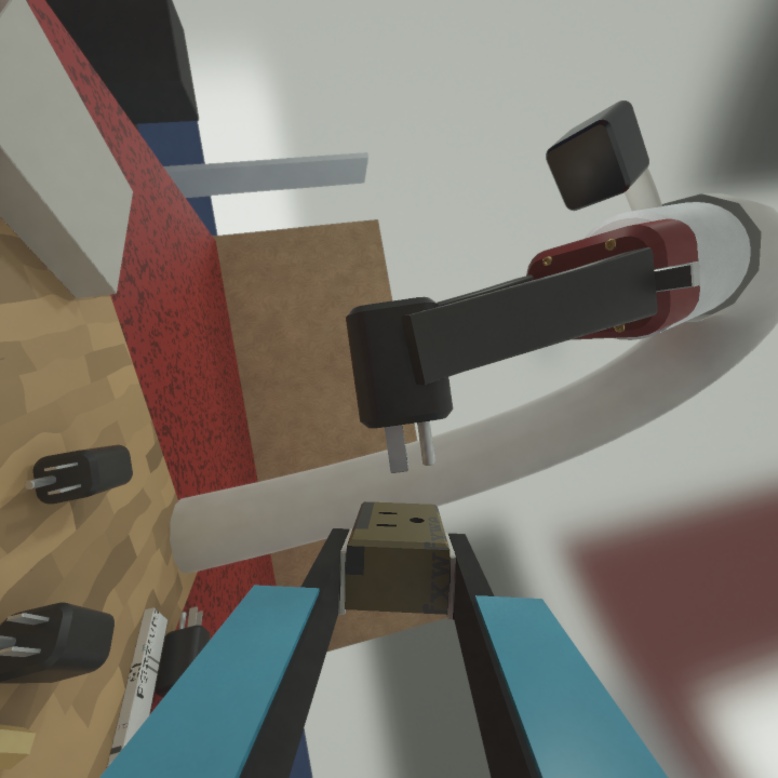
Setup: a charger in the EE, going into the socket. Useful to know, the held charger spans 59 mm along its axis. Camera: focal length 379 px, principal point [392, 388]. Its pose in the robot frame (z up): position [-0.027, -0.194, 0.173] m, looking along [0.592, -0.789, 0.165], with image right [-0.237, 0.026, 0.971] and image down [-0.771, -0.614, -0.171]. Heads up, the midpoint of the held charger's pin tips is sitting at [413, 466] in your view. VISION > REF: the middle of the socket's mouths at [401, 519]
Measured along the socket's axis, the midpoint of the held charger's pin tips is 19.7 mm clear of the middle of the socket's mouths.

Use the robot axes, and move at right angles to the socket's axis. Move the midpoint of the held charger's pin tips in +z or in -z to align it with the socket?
-z
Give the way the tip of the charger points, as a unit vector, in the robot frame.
[-0.80, -0.60, -0.04]
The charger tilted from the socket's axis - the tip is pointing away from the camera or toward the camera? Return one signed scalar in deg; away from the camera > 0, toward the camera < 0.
-0.2
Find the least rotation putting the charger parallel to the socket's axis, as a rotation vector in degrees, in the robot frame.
[6, -8, 2]
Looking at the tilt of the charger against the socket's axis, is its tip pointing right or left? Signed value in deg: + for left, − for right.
-9.7
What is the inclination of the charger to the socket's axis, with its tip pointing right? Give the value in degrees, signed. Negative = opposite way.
9.7
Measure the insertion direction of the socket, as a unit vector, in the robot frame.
[-0.76, -0.62, -0.20]
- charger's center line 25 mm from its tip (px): [404, 399]
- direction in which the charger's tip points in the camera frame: [0.14, 0.99, 0.00]
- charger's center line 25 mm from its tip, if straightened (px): [415, 399]
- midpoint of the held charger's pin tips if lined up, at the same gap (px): [402, 466]
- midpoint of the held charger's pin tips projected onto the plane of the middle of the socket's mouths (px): [411, 519]
